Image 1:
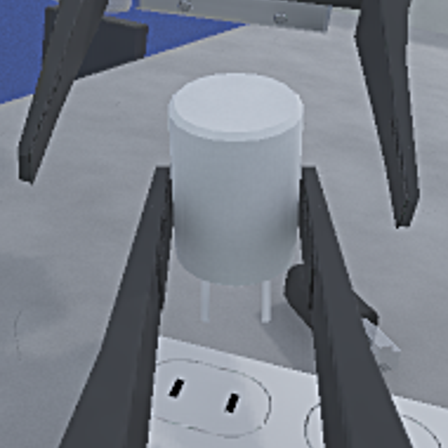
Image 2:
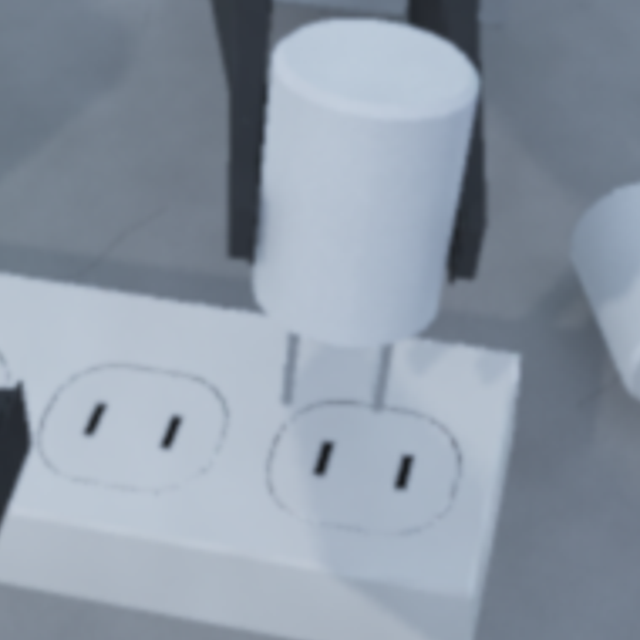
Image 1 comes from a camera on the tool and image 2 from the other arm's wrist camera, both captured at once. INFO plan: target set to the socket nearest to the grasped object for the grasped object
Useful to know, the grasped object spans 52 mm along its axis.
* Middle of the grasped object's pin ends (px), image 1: (235, 312)
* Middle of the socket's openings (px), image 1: (204, 395)
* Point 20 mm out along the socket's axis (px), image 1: (216, 316)
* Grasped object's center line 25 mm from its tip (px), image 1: (235, 218)
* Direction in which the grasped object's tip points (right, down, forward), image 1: [0.00, 0.86, 0.52]
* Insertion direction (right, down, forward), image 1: [-0.15, 0.94, 0.32]
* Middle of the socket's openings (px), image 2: (363, 465)
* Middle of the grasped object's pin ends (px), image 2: (331, 396)
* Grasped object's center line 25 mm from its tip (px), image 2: (351, 248)
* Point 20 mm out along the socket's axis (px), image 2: (360, 383)
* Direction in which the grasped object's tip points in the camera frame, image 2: [-0.13, 0.79, 0.60]
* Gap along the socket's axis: 20.1 mm
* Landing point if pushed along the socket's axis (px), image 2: (337, 478)
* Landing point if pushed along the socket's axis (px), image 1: (222, 391)

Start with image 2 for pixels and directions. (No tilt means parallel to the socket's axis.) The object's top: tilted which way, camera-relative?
Away from the camera.

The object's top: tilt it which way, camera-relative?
Toward the camera.

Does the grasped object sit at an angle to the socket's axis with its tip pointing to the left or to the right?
Left

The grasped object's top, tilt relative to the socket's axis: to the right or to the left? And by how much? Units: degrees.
9° right

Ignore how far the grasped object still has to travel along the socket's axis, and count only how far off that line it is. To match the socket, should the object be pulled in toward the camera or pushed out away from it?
Pushed out

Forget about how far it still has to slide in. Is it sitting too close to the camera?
Yes

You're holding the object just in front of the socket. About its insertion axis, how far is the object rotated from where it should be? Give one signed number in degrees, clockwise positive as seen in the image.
-13°

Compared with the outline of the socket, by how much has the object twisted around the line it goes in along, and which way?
Anticlockwise, 13°.

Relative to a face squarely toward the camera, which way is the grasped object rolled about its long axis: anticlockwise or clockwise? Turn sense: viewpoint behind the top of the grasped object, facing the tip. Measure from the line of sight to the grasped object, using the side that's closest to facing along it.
Anticlockwise
